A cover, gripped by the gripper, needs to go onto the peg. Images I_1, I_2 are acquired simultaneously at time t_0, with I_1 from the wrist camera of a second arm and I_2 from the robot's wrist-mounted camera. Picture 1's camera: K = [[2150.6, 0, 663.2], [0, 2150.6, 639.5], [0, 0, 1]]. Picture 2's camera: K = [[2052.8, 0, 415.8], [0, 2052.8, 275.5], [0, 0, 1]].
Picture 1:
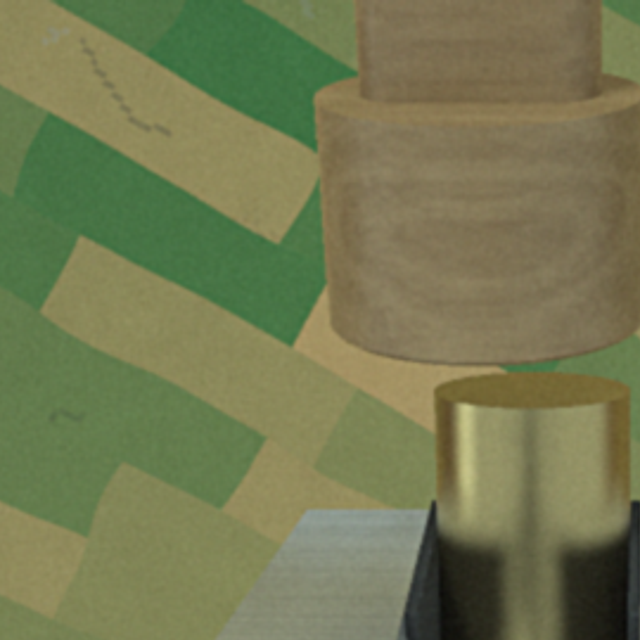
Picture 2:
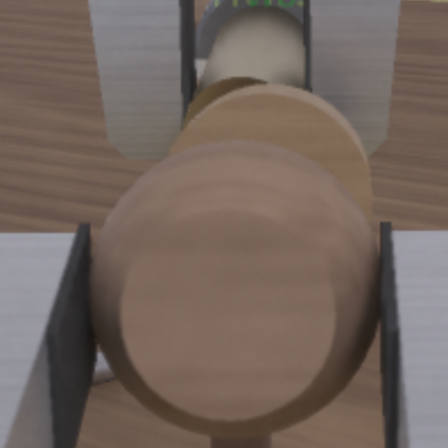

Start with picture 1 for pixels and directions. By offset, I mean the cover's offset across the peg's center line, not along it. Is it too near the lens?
No
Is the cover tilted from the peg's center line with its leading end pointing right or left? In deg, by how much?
right, 0.9°
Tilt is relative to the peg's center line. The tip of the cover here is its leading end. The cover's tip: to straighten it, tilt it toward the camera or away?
Toward, by 7.3°.
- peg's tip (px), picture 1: [532, 389]
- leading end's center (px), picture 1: [489, 320]
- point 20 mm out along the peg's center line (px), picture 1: [528, 21]
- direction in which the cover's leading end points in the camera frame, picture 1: [0.00, 0.91, 0.42]
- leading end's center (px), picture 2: [270, 184]
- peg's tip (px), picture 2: [242, 135]
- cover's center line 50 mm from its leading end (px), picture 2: [244, 265]
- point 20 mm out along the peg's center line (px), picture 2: [229, 187]
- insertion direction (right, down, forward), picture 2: [-0.03, -0.28, 0.96]
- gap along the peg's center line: 3 mm
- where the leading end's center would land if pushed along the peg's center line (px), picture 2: [272, 175]
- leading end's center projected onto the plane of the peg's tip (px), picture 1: [490, 377]
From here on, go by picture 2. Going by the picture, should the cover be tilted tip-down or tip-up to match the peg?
tip-up
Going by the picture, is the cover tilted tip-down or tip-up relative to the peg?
tip-down
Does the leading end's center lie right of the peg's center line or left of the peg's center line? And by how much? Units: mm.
right, 3 mm
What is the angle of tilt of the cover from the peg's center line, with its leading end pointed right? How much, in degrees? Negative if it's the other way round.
-0.5
